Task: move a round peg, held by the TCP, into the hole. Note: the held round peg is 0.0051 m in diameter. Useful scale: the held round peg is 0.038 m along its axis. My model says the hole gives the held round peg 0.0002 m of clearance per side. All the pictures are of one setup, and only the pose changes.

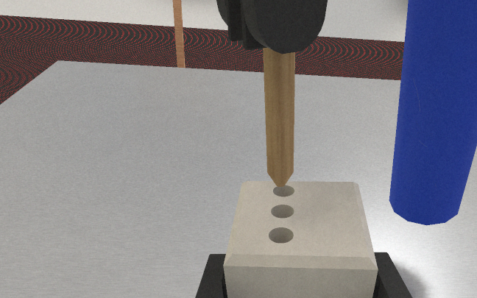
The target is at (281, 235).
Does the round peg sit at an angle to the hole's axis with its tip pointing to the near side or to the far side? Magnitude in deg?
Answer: 0.0°
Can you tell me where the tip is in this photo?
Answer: (280, 184)
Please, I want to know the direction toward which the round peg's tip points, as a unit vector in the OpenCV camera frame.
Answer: [0.03, 0.80, 0.61]
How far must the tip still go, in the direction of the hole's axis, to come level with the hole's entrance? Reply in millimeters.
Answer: 13 mm

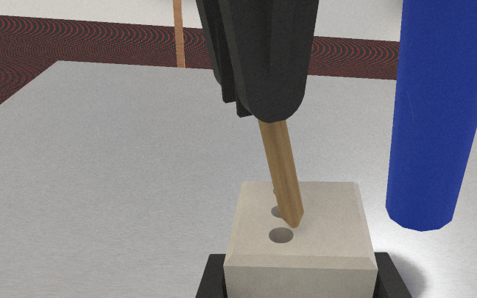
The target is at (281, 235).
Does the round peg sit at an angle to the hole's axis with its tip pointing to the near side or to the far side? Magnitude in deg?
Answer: 6.9° to the near side
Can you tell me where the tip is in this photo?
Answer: (294, 225)
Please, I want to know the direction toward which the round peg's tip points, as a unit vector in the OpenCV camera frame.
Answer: [0.22, 0.85, 0.49]
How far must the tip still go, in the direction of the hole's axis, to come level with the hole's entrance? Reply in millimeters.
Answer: 2 mm

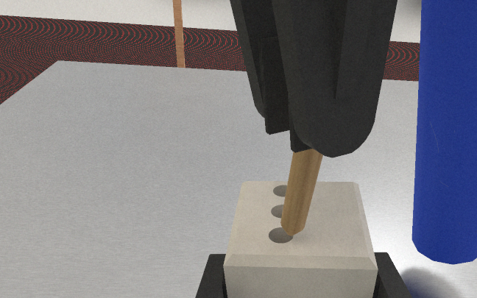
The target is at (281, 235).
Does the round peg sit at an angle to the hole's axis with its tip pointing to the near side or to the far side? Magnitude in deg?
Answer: 12.1° to the far side
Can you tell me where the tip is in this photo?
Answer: (290, 232)
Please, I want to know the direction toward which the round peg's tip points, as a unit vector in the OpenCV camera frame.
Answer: [-0.09, 0.65, 0.76]
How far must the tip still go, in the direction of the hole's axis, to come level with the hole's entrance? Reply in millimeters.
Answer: 1 mm

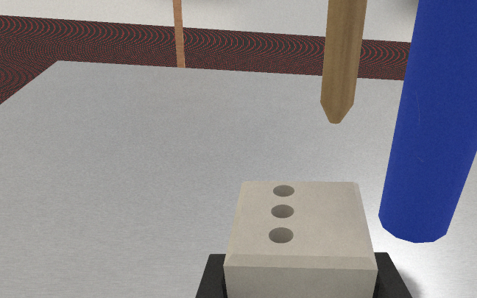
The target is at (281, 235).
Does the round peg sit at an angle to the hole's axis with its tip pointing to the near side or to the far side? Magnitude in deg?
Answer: 1.7° to the near side
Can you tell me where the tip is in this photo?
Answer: (334, 121)
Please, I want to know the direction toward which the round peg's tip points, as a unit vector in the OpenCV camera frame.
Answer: [0.00, 0.81, 0.58]
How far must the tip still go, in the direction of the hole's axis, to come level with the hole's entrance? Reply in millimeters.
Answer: 29 mm

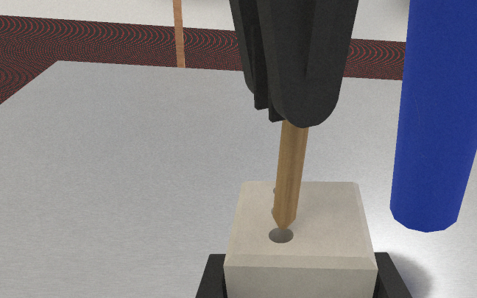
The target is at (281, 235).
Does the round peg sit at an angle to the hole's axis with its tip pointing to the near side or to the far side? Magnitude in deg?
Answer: 2.9° to the near side
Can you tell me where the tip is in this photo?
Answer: (282, 227)
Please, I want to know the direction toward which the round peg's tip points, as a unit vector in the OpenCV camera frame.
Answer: [-0.08, 0.82, 0.57]
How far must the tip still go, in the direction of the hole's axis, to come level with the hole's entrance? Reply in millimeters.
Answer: 1 mm

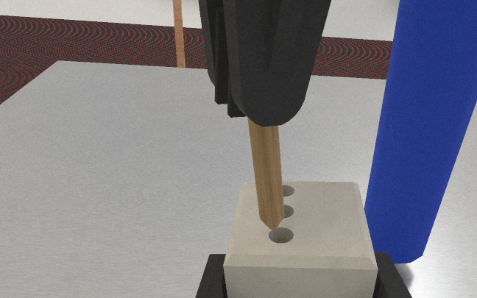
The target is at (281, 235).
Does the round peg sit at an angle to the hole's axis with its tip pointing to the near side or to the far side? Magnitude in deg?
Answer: 2.0° to the far side
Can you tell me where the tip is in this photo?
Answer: (273, 226)
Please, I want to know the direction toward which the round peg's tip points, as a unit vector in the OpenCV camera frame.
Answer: [0.08, 0.77, 0.63]
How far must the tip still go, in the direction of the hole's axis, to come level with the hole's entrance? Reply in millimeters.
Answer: 4 mm

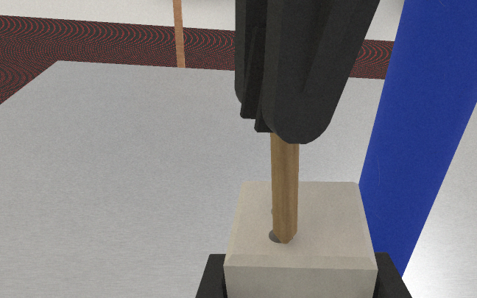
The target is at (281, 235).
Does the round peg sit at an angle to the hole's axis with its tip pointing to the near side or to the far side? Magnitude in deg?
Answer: 0.0°
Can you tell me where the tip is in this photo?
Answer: (285, 241)
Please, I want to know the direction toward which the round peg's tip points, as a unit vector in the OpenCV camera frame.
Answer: [0.03, 0.80, 0.61]
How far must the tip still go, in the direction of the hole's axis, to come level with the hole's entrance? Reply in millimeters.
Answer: 0 mm

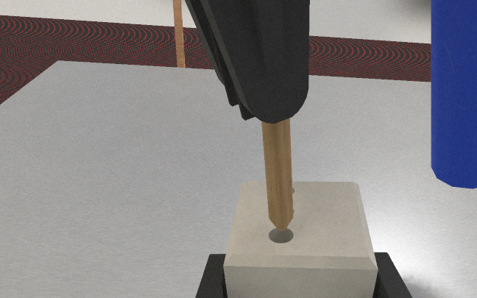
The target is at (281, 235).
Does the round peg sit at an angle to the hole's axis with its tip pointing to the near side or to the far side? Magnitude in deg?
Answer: 4.8° to the near side
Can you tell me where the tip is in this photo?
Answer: (281, 228)
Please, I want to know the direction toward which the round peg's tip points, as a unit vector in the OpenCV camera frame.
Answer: [0.07, 0.84, 0.53]
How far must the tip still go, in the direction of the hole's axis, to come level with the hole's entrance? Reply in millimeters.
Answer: 3 mm
